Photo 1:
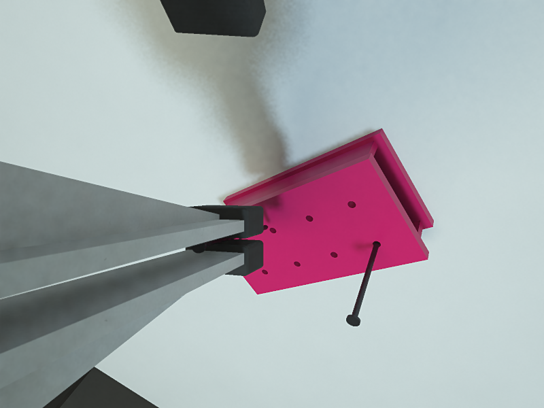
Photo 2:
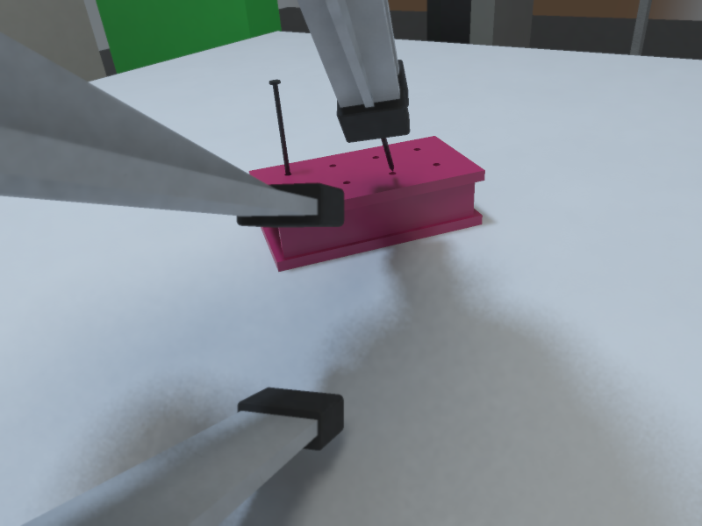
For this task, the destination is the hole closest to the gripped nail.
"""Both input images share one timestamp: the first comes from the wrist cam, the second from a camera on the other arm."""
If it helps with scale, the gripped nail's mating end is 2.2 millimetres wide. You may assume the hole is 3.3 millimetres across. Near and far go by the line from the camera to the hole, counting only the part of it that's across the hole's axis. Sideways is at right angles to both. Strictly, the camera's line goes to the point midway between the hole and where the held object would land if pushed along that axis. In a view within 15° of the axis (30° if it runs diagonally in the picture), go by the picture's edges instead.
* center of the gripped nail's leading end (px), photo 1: (267, 226)
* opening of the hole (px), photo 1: (272, 230)
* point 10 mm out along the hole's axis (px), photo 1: (264, 244)
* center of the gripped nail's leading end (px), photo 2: (392, 171)
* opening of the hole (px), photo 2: (392, 173)
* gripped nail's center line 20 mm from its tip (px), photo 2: (384, 142)
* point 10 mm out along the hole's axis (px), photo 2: (391, 151)
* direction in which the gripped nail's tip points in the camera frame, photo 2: [0.23, 0.42, 0.88]
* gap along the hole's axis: 2.7 mm
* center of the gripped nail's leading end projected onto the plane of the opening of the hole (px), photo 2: (393, 177)
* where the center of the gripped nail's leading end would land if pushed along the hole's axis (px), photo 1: (270, 223)

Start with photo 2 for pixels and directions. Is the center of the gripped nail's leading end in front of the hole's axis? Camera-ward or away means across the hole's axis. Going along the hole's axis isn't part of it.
yes

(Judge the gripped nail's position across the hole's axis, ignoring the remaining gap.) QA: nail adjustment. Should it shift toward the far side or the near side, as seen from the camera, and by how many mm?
Far side, 4.3 mm

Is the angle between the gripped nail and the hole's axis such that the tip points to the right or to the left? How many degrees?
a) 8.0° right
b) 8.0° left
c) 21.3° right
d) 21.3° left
a

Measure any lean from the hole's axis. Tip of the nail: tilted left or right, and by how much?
Right by 8.0°

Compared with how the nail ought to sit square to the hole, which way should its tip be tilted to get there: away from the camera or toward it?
Toward it

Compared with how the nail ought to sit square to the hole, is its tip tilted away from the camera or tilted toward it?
Away from the camera
